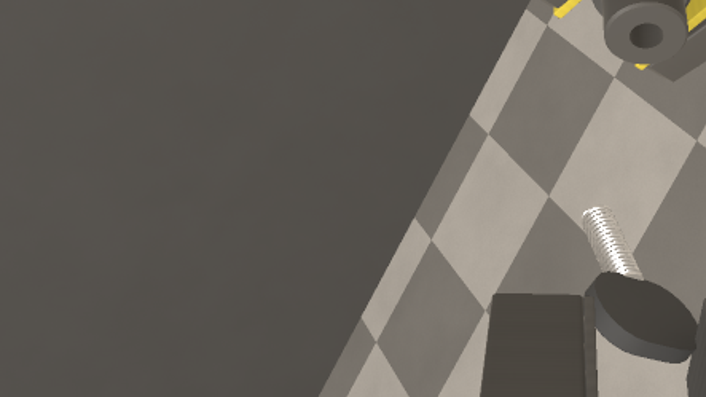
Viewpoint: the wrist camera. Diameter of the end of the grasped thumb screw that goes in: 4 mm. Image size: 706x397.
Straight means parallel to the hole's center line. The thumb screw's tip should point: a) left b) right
b
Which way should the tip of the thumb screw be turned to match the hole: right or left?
Right
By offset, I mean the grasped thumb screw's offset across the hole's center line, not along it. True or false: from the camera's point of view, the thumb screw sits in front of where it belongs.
False
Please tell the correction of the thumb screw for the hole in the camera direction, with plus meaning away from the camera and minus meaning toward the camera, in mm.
-1 mm
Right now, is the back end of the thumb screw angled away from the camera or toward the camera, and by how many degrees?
Toward the camera, 5 degrees
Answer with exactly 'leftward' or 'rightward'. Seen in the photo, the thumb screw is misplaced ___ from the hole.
leftward
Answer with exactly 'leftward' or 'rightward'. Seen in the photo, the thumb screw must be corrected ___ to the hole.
rightward
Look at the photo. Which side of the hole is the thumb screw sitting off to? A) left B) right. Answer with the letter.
A
